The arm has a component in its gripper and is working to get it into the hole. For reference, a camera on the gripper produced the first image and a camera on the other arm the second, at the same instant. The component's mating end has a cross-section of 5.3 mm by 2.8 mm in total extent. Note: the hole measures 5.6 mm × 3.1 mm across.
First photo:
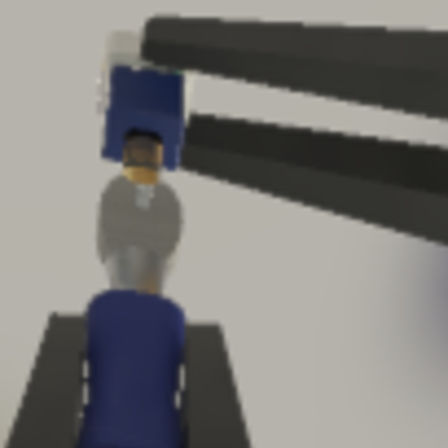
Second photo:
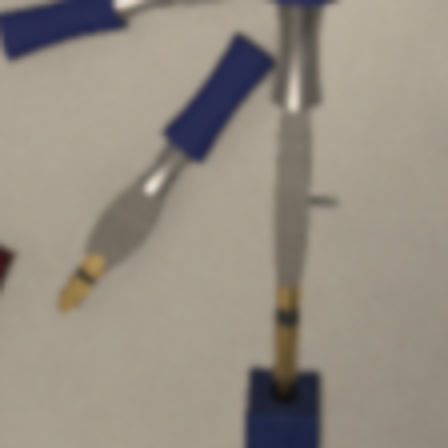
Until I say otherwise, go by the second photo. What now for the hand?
It's lined up and straight, so push it straight in.
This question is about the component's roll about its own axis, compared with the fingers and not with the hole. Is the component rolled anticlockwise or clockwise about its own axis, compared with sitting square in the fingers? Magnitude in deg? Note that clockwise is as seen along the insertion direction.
Hard to tell from this view: somewhere between 29° clockwise and 1° clockwise. A closer look or another angle would help.
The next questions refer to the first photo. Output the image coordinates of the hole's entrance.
(143, 139)
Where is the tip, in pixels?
(142, 140)
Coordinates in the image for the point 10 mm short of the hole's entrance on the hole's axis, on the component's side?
(141, 172)
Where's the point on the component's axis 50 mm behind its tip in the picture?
(134, 342)
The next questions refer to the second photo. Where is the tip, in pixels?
(284, 389)
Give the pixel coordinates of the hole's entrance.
(284, 390)
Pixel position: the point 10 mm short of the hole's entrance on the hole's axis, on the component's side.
(287, 310)
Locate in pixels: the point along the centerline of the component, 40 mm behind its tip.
(298, 51)
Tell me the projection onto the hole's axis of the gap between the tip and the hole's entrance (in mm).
0.2 mm
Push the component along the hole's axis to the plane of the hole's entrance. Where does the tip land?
(284, 390)
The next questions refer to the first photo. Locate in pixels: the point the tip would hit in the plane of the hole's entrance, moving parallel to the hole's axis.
(142, 139)
